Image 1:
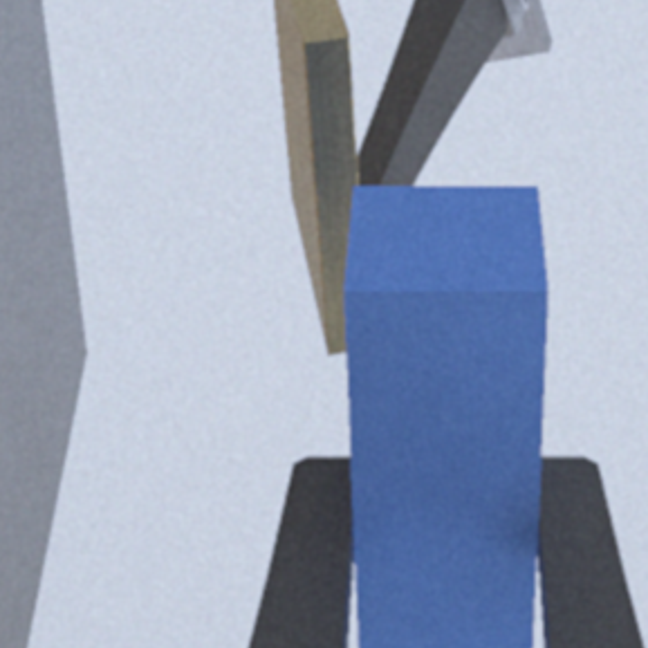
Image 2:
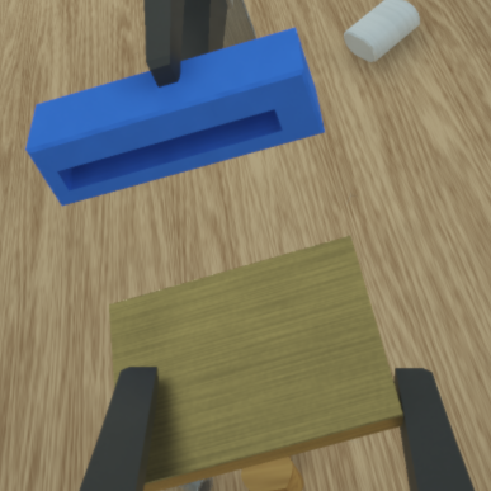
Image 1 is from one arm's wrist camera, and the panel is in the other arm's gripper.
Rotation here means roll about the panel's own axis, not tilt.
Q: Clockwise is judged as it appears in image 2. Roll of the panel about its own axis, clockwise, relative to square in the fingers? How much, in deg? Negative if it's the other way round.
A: -13.3
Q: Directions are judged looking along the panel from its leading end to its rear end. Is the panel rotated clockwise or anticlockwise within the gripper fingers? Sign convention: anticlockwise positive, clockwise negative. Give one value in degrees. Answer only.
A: -13.3
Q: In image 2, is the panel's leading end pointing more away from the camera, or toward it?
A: away
